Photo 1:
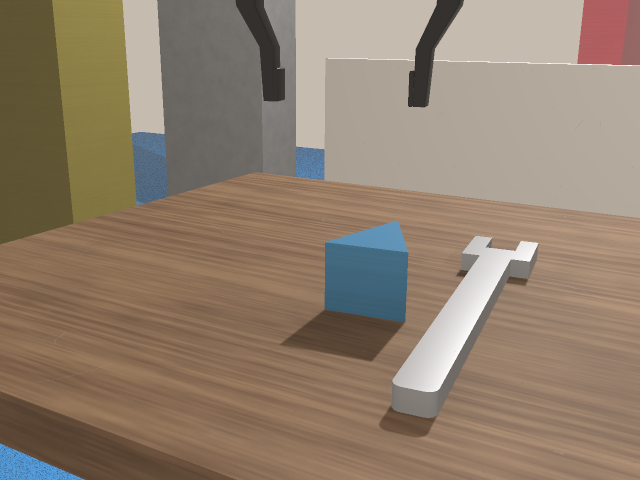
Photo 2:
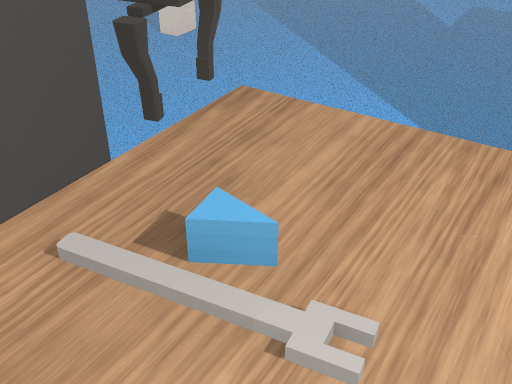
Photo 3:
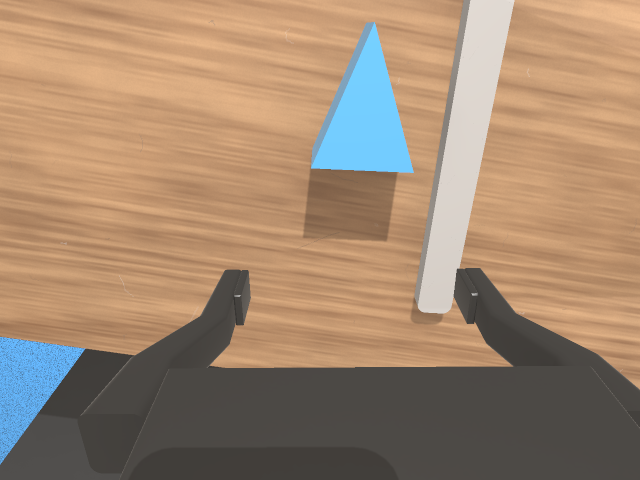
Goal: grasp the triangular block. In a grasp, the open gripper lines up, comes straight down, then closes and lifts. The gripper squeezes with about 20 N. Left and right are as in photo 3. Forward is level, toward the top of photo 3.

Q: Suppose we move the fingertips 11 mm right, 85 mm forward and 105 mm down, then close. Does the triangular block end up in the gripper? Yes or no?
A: Yes
